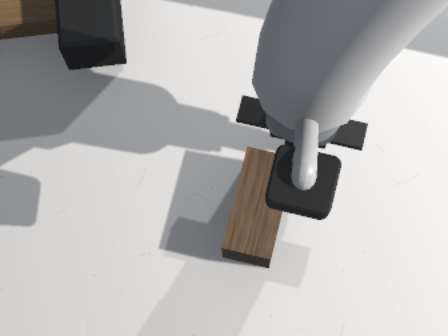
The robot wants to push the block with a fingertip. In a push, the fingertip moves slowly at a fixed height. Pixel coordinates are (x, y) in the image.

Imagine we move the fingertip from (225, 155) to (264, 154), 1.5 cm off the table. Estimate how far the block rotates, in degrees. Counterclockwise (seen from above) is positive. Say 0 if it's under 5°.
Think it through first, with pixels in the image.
In the image, it goes mostly right.
The center of mass is at (258, 208).
The push's line passes above the center of mass.
Pushing right, above the center of mass, turns it clockwise.
Answer: -24
